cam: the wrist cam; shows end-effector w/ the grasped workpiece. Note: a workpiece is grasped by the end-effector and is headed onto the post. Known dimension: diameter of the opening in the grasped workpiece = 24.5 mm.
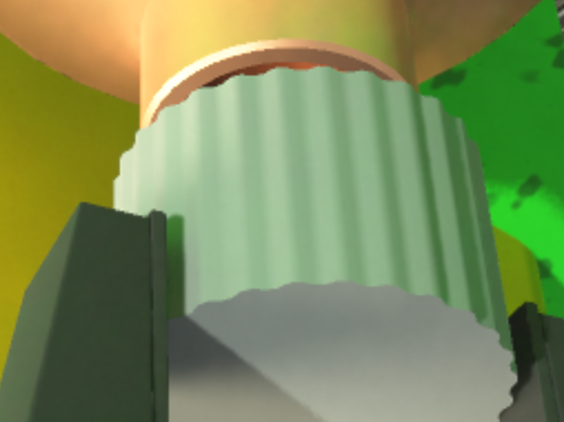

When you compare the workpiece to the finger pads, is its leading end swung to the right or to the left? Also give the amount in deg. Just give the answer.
0 degrees
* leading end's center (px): x=297, y=189
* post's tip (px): x=281, y=139
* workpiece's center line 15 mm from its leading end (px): x=309, y=344
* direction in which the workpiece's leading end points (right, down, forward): [0.00, -0.77, 0.63]
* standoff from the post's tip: 5.3 mm
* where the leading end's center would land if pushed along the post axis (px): x=293, y=140
